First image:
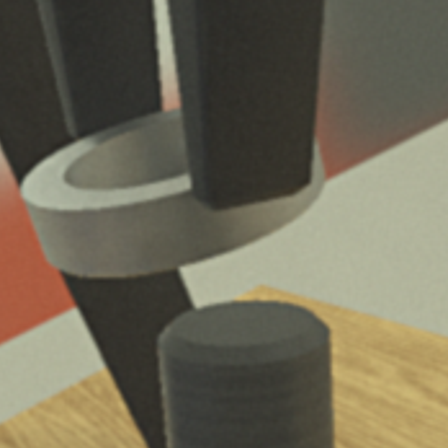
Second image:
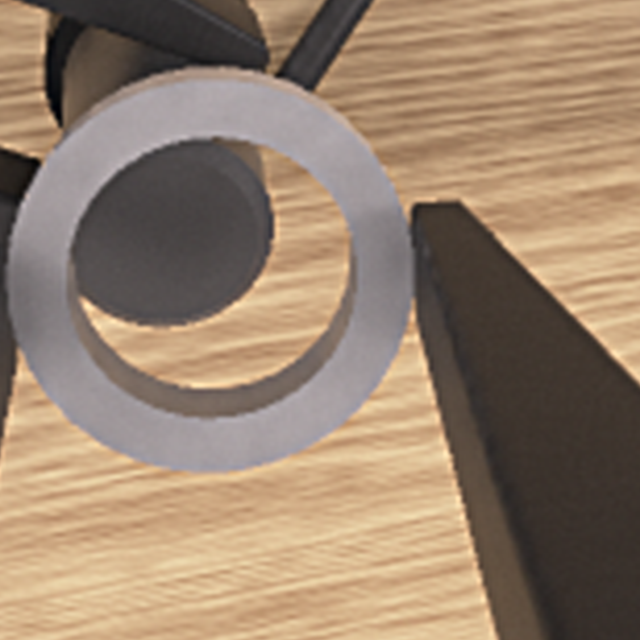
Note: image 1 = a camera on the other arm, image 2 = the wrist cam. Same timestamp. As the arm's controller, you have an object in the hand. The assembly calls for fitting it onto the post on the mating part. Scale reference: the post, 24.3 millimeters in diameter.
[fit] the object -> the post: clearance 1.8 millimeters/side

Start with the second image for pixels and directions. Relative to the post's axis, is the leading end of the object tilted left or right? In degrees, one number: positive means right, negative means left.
+2
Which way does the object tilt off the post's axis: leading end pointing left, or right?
right
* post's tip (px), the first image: (243, 321)
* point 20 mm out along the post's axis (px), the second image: (173, 330)
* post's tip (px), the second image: (166, 240)
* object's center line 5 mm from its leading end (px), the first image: (175, 177)
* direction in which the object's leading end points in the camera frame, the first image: [0.21, 0.85, 0.48]
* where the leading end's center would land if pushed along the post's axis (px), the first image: (195, 320)
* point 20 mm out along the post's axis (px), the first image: (234, 177)
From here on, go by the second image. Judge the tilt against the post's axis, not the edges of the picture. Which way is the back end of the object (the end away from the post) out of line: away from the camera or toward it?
Toward it
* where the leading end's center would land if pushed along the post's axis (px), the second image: (204, 192)
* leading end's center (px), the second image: (212, 256)
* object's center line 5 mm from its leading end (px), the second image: (212, 268)
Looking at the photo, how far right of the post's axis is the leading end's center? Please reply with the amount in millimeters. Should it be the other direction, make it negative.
+4.7
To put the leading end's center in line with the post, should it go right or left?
left
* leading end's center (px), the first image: (185, 211)
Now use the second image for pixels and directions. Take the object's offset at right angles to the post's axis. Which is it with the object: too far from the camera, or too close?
Too close to the camera, 5.4 mm.
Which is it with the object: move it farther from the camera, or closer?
Move it farther from the camera, 5.4 mm.
